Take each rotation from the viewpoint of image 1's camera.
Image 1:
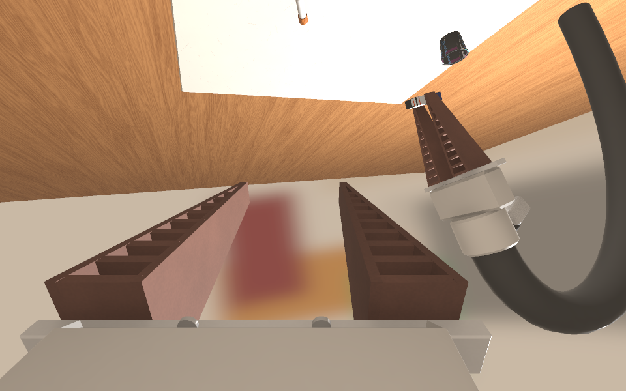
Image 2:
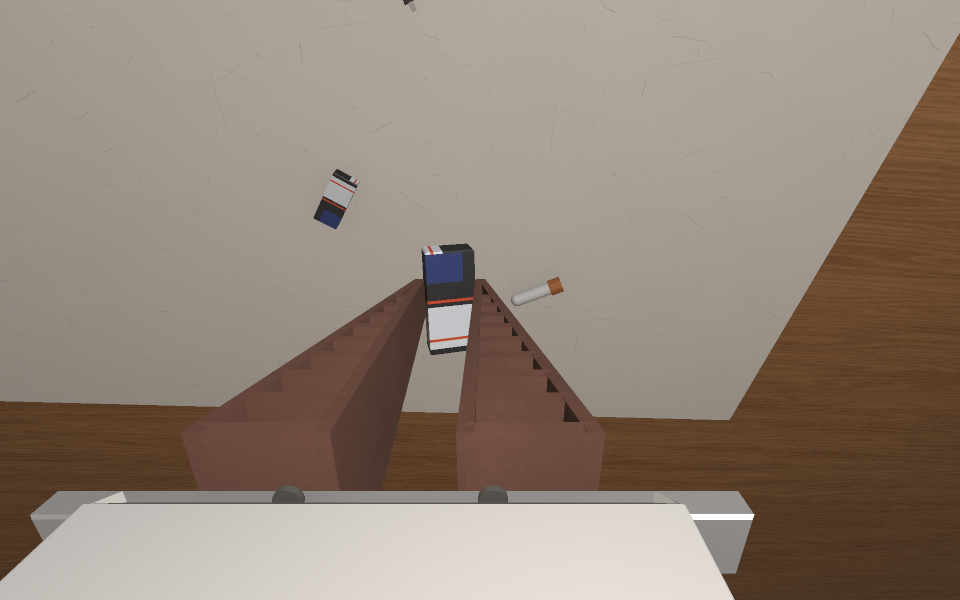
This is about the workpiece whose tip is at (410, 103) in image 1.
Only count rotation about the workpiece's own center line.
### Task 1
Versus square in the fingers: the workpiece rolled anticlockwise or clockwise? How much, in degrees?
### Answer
clockwise, 15°
